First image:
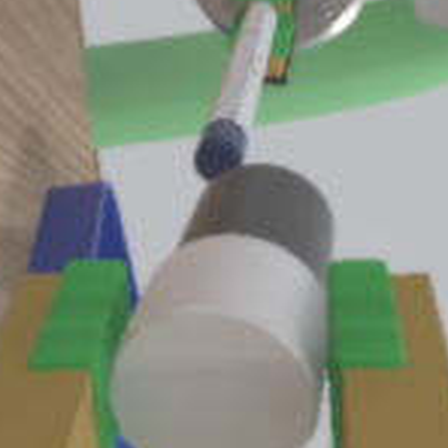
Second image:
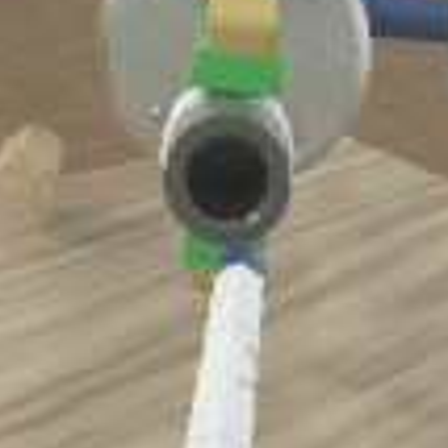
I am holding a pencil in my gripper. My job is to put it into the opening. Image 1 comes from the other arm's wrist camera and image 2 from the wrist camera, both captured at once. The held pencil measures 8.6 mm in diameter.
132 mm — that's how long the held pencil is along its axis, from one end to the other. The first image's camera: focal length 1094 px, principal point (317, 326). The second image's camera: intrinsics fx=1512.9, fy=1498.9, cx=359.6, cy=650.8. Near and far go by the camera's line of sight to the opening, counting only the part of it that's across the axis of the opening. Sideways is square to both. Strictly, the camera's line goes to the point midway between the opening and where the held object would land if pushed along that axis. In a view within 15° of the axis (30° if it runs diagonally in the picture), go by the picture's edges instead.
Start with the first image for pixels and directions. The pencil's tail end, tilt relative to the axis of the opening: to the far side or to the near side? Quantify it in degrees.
Far side, 3.1°
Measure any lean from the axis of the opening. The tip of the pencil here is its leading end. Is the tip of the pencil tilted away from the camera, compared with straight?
No
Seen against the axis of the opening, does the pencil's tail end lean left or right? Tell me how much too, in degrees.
Left, 2.8°
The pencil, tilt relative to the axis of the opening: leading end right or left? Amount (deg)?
Right, 2.8°
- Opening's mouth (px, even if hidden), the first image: (263, 231)
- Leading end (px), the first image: (217, 163)
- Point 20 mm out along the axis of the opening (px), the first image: (278, 182)
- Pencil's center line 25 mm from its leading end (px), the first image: (230, 120)
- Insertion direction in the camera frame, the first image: [-0.08, 0.49, -0.87]
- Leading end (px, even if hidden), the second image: (241, 266)
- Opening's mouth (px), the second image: (227, 181)
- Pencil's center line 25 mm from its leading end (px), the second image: (236, 312)
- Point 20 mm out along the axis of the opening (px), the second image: (227, 201)
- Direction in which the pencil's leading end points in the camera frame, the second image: [-0.03, -0.50, 0.87]
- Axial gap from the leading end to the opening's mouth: 19.8 mm
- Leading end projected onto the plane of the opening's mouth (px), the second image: (241, 243)
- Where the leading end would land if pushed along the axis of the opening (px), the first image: (197, 209)
